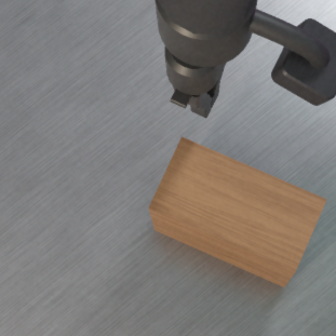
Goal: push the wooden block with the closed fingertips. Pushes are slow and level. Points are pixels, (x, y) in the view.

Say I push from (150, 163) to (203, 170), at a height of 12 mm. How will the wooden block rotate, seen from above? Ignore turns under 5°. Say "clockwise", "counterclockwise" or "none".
clockwise
